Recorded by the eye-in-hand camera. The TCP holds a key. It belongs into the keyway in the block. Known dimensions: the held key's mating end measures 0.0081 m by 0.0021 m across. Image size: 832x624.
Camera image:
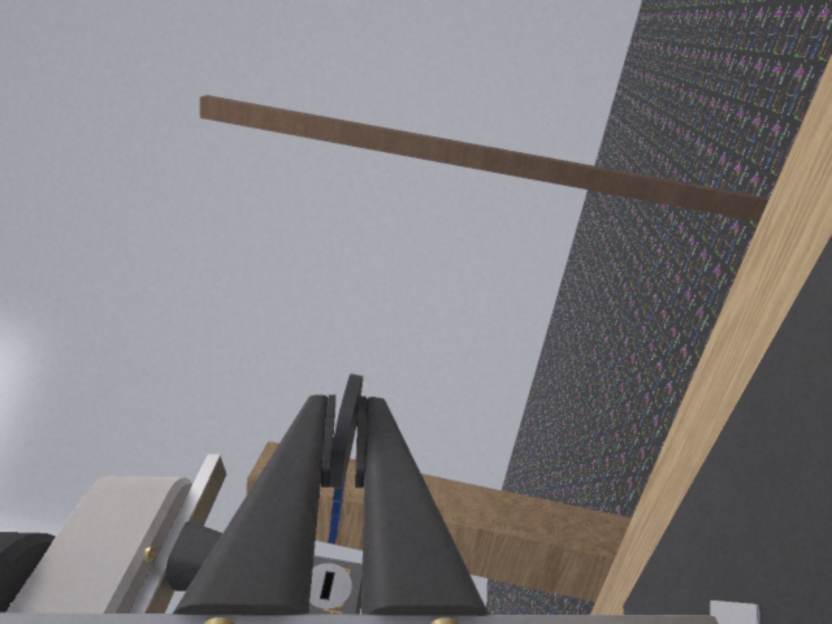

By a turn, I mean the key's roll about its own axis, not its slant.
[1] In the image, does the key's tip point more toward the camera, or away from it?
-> Away
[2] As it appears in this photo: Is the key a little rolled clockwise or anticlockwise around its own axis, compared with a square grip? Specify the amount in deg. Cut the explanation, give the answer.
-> Clockwise, 8°
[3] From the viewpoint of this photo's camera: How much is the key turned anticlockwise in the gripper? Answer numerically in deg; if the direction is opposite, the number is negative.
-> -8
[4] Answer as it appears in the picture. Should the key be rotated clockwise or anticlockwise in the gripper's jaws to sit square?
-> Anticlockwise
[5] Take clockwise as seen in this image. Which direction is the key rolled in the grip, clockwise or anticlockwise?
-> Clockwise
